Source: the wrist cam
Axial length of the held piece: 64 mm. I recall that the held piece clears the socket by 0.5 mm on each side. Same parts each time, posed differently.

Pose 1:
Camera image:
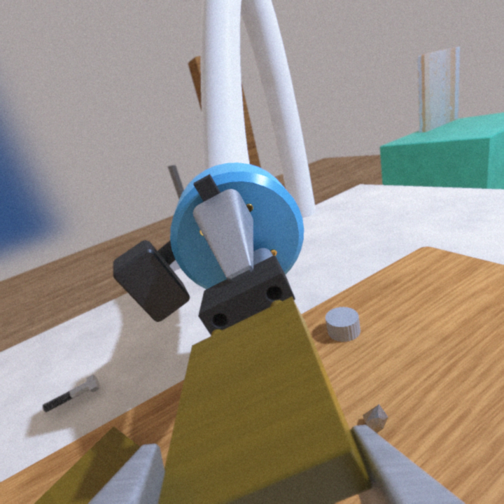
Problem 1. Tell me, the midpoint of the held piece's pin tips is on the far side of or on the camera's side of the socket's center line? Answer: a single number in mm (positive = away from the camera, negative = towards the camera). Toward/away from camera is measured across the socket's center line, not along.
-0.1

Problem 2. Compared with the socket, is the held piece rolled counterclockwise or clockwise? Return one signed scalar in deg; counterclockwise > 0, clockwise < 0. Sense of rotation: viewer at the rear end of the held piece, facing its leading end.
0

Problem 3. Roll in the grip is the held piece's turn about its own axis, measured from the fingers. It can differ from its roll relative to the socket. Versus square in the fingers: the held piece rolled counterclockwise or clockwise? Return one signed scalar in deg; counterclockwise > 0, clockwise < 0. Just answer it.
24

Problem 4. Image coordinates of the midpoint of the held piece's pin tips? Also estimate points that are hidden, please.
x=247, y=320

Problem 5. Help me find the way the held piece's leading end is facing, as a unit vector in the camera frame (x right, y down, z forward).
[-0.05, -0.31, 0.95]

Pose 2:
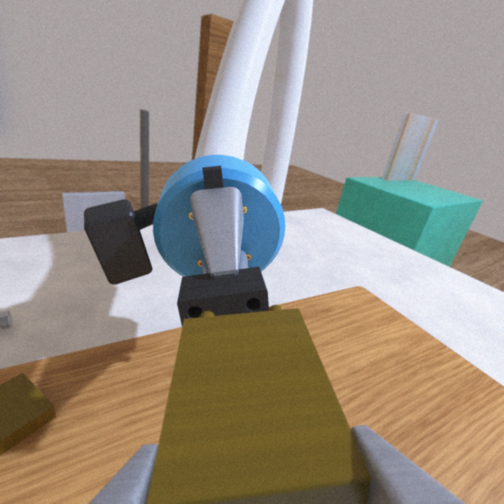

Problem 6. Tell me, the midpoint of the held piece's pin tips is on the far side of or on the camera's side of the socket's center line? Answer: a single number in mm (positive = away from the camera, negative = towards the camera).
-8.1

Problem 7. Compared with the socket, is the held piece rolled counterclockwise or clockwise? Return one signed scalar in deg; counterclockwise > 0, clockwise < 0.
-2

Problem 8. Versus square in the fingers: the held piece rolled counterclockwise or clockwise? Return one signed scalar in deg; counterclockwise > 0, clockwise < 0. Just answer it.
0

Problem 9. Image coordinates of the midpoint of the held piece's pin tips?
x=241, y=313

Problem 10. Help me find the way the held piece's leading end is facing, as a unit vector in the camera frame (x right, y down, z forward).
[-0.09, -0.37, 0.93]

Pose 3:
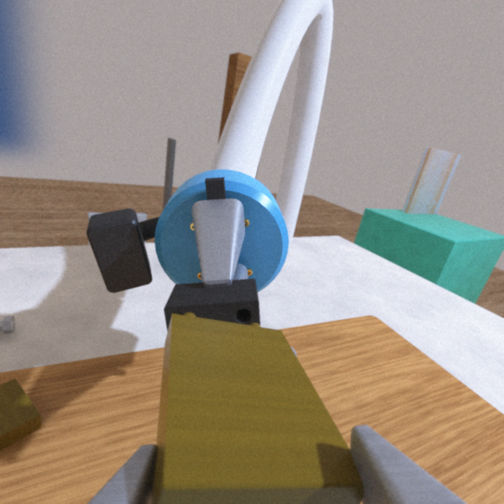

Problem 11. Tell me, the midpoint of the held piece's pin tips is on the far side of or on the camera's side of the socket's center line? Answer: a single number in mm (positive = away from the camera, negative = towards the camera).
-4.8

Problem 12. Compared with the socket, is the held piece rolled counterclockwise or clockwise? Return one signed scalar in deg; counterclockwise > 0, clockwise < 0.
-20

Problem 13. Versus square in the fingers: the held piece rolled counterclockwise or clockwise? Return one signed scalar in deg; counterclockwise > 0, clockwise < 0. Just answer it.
-20

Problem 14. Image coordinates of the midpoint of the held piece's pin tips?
x=222, y=323

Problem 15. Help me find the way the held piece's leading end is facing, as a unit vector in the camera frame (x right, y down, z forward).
[-0.22, -0.30, 0.93]

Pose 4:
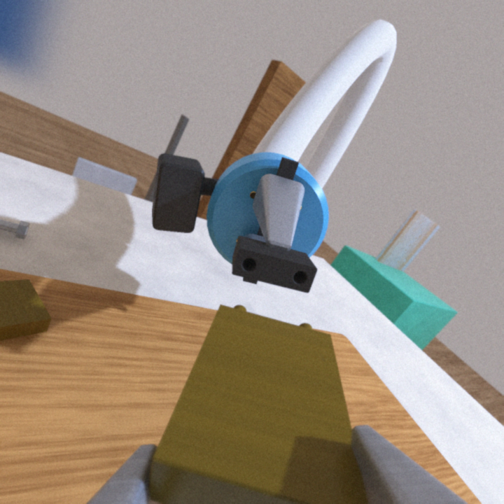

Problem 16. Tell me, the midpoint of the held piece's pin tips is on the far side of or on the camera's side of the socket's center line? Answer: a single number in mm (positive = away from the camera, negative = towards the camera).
5.1

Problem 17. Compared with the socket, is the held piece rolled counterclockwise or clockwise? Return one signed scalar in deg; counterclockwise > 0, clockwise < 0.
2

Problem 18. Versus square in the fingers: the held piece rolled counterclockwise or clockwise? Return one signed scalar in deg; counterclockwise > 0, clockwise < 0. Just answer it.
-17

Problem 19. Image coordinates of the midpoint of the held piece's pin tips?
x=272, y=319

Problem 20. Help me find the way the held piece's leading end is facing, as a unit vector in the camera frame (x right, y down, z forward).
[0.11, -0.32, 0.94]

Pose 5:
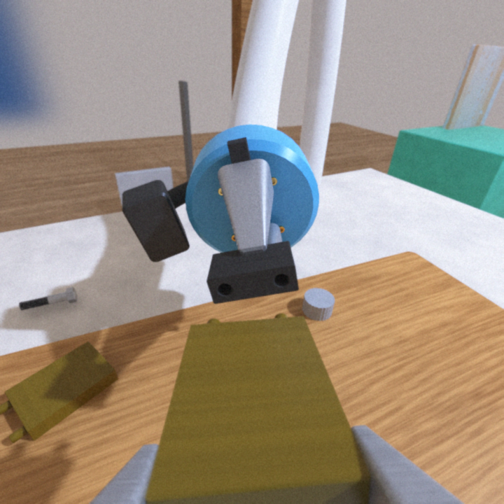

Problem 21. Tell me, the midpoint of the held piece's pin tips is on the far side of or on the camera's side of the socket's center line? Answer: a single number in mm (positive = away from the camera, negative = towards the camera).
1.8

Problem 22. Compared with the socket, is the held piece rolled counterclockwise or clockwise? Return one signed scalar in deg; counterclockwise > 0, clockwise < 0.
-8

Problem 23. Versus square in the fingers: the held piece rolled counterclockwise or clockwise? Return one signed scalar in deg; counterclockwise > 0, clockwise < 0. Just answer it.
0

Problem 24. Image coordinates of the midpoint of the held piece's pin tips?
x=247, y=321

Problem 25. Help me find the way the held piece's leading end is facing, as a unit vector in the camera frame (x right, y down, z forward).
[-0.05, -0.30, 0.95]

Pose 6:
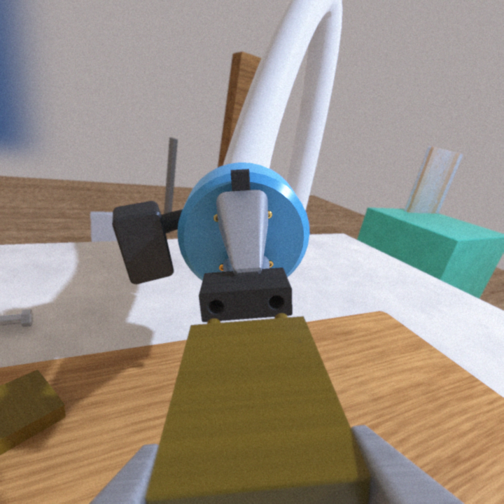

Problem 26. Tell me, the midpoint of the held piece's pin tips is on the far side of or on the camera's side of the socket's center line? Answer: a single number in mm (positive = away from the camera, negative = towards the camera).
0.0

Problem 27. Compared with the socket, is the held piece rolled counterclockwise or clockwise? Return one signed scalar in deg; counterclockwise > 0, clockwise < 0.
0

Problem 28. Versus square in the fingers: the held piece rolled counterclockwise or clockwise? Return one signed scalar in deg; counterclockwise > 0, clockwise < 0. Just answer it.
0

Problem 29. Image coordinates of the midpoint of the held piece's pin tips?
x=247, y=321

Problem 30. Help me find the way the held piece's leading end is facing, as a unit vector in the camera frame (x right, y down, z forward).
[-0.05, -0.30, 0.95]

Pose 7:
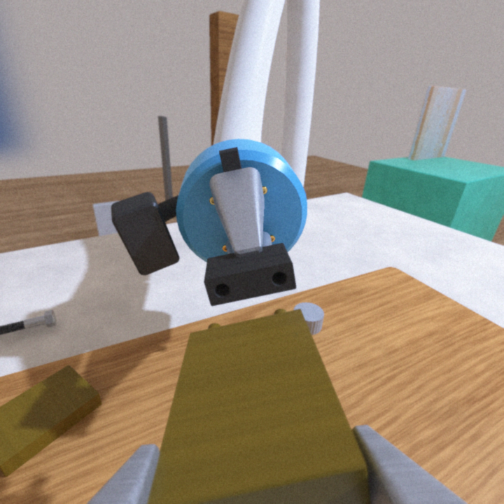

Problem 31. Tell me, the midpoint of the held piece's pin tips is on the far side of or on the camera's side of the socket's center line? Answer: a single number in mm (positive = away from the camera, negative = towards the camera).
4.2

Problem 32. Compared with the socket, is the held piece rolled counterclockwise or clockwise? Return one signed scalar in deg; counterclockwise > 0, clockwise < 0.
1

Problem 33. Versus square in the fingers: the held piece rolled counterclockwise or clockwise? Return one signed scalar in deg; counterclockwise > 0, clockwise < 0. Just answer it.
9

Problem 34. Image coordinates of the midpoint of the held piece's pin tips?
x=247, y=321

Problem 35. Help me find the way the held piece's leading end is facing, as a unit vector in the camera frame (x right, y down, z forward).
[-0.05, -0.30, 0.95]

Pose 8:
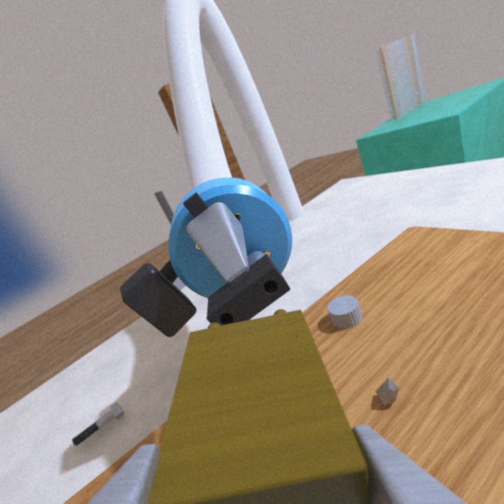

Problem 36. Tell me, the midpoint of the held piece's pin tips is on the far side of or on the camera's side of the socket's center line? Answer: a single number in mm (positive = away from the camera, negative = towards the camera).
-3.9

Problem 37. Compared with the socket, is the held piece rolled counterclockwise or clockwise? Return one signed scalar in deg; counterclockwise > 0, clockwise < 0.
-25

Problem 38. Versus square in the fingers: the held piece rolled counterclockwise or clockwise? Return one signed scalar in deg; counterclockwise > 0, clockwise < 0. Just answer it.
8

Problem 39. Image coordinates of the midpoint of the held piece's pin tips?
x=247, y=321

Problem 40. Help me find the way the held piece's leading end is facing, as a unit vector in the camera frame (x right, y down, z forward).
[-0.05, -0.30, 0.95]
